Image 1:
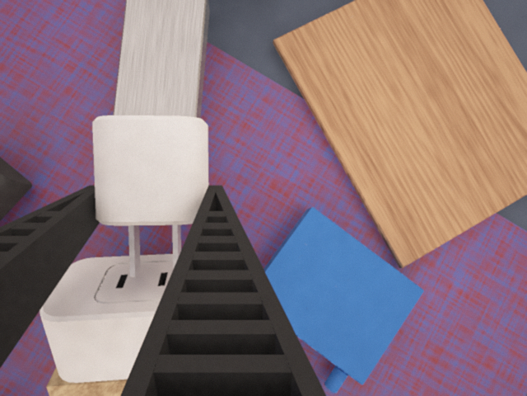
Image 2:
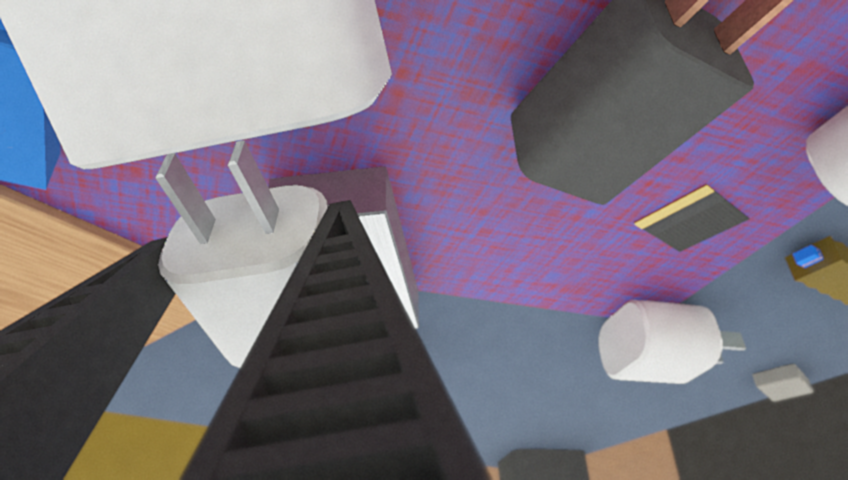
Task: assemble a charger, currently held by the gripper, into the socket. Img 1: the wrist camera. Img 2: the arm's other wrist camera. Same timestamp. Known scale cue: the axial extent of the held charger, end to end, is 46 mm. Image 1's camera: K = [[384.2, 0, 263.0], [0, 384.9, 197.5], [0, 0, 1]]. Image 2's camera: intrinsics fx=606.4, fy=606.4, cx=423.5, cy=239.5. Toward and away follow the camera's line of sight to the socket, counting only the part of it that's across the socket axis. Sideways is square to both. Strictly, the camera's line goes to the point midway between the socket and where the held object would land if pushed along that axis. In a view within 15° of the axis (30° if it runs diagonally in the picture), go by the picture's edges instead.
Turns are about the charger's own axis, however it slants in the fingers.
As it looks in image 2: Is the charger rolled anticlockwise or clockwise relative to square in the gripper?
Clockwise
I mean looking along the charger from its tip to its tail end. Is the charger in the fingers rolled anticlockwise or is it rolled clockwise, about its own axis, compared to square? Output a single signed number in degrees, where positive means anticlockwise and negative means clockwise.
-4
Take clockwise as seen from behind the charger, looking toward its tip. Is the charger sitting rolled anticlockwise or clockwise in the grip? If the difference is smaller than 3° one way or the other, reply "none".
Anticlockwise
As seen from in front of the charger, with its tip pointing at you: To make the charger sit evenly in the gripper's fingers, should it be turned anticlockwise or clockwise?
Anticlockwise
